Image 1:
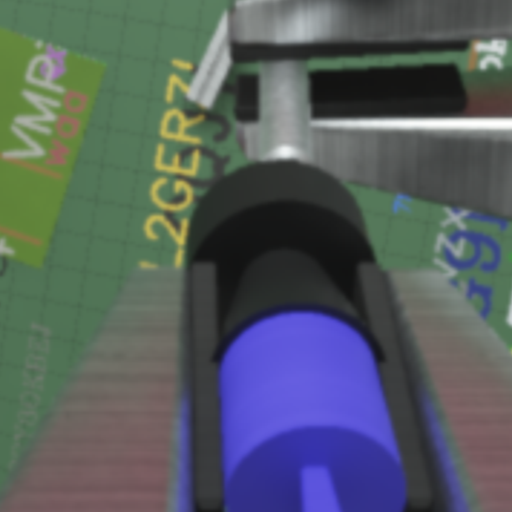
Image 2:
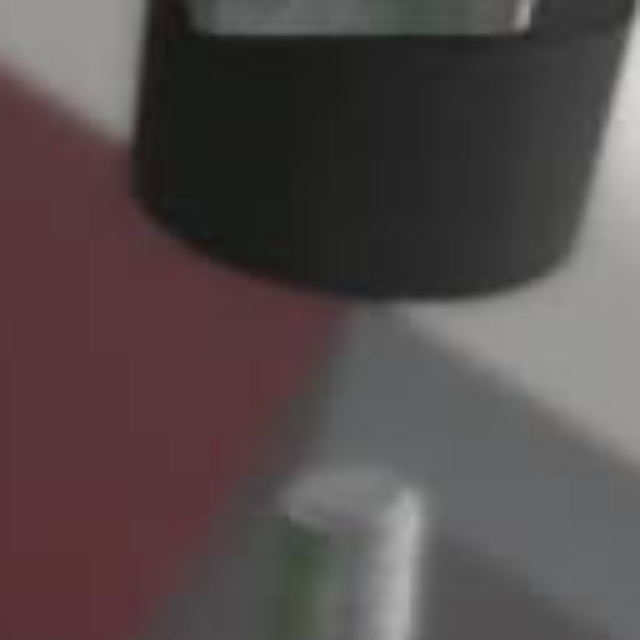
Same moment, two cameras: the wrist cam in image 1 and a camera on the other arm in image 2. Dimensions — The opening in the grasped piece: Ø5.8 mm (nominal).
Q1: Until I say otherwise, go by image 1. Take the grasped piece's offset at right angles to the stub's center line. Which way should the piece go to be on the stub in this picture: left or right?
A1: right

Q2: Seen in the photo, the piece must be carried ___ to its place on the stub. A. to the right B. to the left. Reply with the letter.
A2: A

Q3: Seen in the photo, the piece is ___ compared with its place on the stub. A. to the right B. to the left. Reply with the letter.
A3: B

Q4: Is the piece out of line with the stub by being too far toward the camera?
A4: No

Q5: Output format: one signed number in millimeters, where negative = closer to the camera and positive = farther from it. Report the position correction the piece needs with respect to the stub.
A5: -0.7

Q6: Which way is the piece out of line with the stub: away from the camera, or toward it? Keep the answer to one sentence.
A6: It is out of line away from the camera.

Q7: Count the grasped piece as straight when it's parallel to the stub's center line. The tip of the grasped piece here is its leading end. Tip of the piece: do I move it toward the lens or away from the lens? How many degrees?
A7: Toward the lens, 6°

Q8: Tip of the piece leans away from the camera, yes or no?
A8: Yes

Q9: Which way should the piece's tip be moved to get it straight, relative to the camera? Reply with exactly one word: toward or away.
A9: toward

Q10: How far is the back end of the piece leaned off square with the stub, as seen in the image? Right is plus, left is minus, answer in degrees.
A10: 4°
